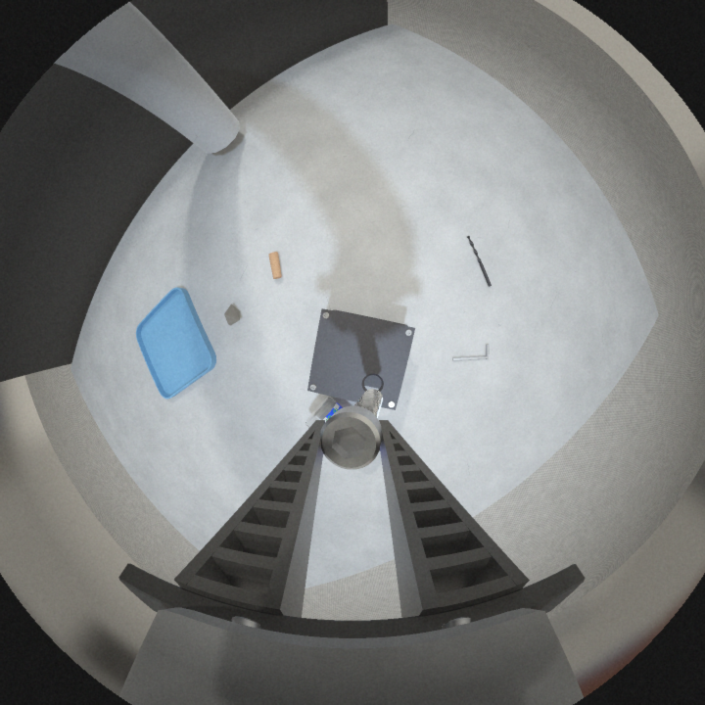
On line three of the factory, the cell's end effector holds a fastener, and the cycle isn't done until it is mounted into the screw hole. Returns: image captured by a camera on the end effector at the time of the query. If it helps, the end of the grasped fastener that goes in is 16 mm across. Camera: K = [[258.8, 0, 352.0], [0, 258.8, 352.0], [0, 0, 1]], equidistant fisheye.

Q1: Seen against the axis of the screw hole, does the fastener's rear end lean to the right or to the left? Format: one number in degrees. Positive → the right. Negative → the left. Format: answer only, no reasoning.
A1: -4
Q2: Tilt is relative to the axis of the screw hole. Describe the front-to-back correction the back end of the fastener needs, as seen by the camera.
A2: Leaning away from the camera
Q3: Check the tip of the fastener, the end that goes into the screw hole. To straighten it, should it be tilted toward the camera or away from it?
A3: Toward the camera
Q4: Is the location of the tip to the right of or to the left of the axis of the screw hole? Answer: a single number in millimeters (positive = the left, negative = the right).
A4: -0.9
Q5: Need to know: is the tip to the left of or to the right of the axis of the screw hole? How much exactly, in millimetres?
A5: Right, 0.9 mm
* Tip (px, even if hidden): (372,398)
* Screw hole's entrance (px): (372,384)
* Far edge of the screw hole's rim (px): (372,392)
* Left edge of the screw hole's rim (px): (363,383)
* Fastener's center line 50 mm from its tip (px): (365,412)
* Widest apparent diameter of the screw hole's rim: 18 px
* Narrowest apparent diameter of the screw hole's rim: 17 px
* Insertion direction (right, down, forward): [0.10, -0.15, 0.98]
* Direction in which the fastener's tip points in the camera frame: [0.17, 0.00, 0.99]
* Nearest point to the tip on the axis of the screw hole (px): (371,399)
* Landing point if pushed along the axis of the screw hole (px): (373,383)
